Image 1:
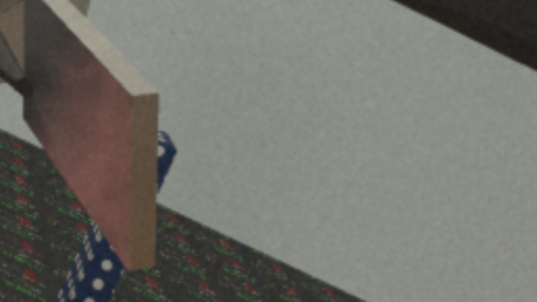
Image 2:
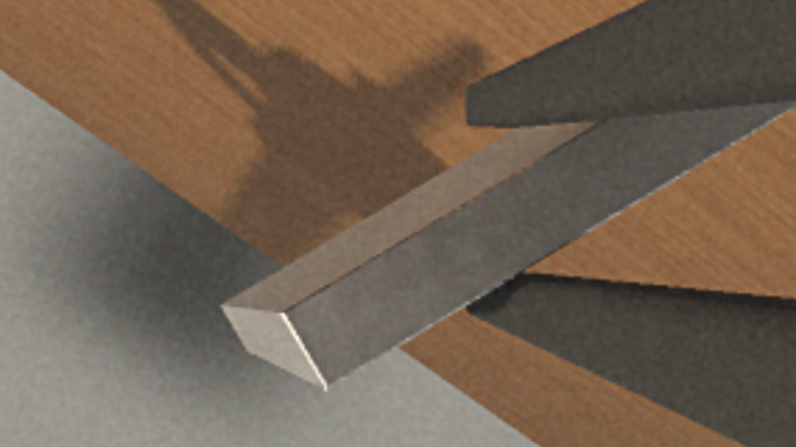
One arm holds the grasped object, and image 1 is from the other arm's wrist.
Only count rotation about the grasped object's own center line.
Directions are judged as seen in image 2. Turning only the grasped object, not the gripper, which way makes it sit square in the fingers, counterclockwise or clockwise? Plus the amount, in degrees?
Clockwise, 31°
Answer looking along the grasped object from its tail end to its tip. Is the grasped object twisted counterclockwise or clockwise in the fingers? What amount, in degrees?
Counterclockwise, 31°
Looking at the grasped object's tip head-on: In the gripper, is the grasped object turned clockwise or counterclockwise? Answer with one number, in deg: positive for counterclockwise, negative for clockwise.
-31
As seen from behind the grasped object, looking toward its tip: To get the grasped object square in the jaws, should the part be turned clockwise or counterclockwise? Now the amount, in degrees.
Clockwise, 31°
